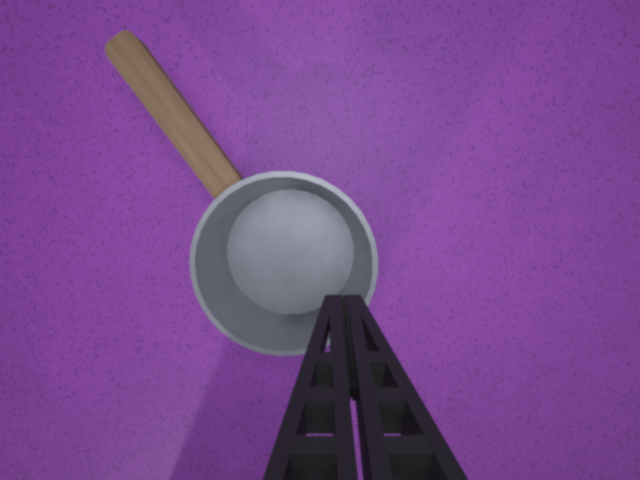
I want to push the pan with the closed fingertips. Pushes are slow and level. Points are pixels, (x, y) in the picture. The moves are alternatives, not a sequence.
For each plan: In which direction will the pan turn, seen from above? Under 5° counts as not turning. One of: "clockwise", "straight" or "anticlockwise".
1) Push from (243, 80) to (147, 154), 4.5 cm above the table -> anticlockwise
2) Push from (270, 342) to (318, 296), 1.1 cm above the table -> anticlockwise
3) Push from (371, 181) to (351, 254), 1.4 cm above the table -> clockwise
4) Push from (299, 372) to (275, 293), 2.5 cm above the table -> clockwise
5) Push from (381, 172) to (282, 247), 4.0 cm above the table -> straight
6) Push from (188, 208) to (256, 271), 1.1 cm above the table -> anticlockwise
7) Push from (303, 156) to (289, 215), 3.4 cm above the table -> straight
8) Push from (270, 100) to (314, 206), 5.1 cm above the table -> clockwise
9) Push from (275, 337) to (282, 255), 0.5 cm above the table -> straight
